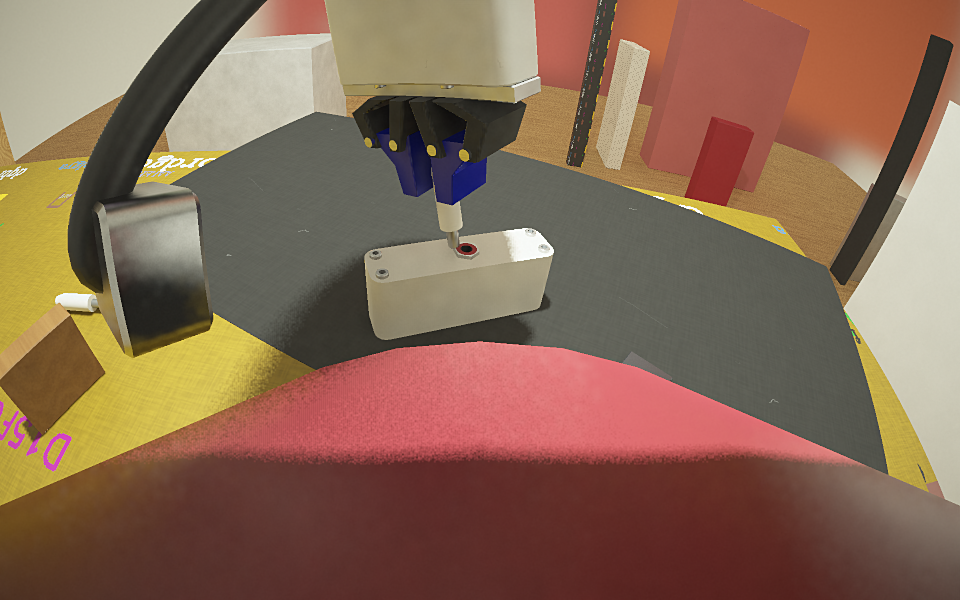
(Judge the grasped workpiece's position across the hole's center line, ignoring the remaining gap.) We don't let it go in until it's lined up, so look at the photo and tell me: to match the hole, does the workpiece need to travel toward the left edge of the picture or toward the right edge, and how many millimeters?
Toward the right edge, 5.9 mm

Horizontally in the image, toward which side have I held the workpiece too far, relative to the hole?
The left.

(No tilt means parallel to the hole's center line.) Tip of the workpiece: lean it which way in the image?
Left

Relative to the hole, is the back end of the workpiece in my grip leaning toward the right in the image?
No
